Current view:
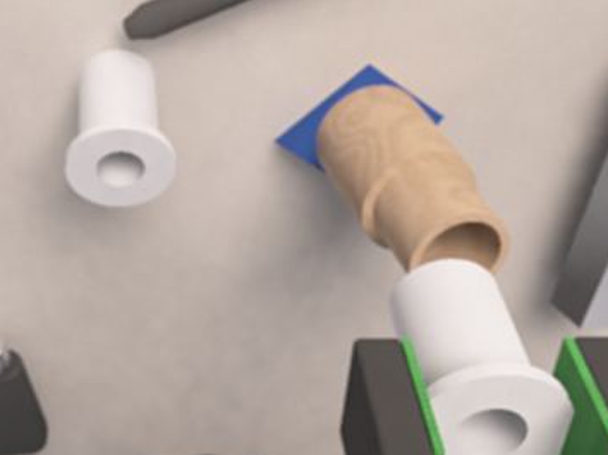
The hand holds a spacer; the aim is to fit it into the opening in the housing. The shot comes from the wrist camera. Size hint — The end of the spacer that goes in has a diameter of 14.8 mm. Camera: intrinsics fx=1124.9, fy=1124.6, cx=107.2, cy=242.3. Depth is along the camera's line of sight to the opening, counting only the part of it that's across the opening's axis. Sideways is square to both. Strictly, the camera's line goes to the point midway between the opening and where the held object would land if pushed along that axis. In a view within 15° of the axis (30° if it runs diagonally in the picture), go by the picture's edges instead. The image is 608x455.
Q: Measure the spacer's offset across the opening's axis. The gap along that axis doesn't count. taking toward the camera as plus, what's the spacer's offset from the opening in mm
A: +28.7 mm

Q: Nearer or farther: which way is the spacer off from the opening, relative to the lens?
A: Nearer

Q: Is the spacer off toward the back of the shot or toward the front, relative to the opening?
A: Toward the front

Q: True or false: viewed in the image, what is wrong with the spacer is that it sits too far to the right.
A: False

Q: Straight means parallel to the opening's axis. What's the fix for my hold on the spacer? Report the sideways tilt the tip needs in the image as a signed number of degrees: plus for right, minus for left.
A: -10°

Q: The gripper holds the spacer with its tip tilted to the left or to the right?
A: The tip is tilted to the right.
